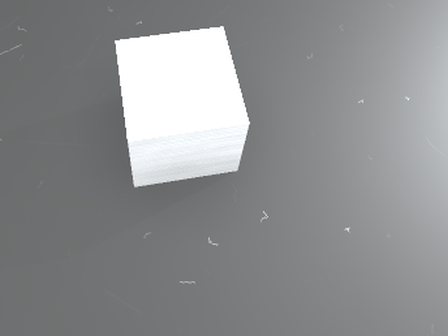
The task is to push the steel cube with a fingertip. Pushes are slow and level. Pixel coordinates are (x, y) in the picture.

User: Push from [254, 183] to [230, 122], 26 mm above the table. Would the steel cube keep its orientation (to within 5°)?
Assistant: No
